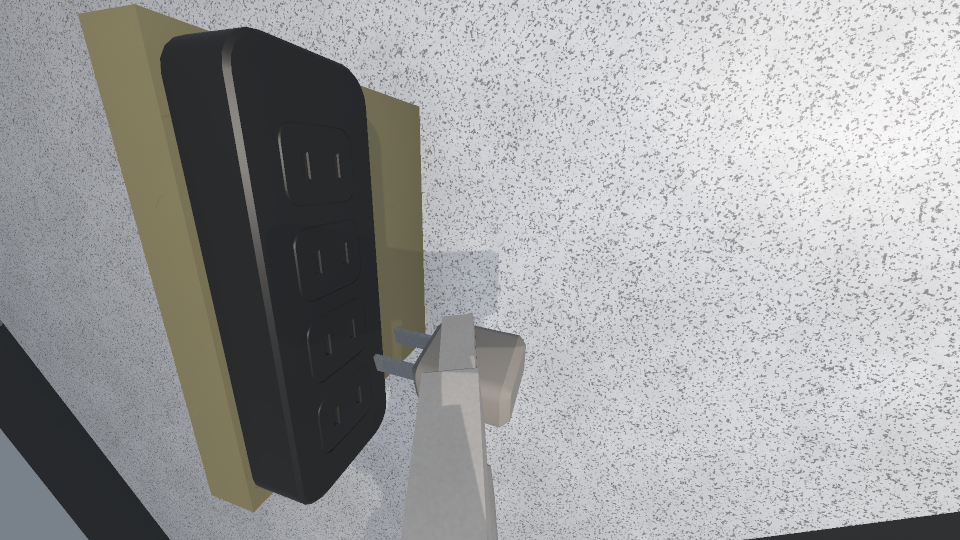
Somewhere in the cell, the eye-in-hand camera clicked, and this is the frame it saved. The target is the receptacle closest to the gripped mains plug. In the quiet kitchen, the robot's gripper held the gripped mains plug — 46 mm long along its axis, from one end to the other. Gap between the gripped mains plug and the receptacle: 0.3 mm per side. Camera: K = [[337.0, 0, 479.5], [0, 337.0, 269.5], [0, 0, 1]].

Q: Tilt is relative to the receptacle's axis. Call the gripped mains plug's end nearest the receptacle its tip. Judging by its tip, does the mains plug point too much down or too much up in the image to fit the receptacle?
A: up
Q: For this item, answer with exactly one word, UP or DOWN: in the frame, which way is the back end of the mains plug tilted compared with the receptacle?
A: DOWN
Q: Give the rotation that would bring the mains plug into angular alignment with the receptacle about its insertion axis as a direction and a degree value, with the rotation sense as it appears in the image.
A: clockwise 17 deg
